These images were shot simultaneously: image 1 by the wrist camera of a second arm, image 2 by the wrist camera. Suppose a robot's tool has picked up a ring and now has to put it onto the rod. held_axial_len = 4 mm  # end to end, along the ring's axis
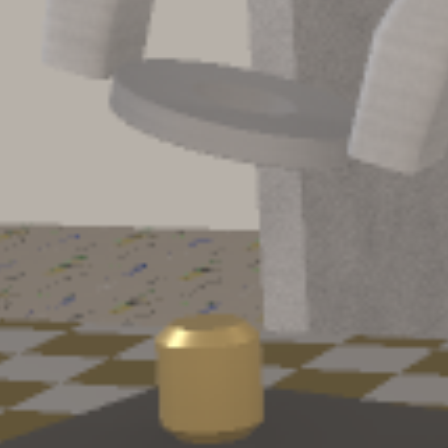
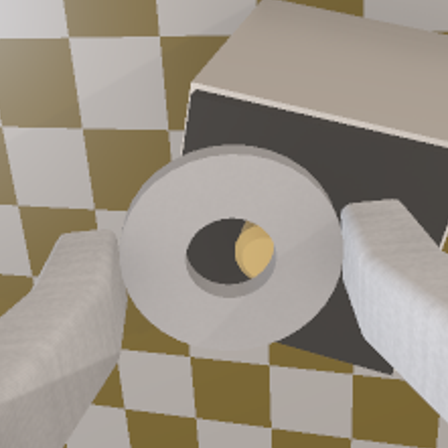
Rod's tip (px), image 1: [206, 322]
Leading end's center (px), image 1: [238, 128]
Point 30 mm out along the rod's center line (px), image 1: [194, 101]
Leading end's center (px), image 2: [229, 246]
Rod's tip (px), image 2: [266, 260]
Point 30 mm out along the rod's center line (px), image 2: [233, 345]
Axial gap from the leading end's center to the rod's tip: 24.0 mm
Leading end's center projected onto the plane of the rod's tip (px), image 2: [257, 187]
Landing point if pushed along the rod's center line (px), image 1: [247, 296]
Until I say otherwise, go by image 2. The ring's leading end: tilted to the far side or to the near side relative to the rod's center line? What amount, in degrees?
Far side, 7°
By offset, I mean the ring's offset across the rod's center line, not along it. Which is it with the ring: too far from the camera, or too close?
Too close to the camera, 14.5 mm.
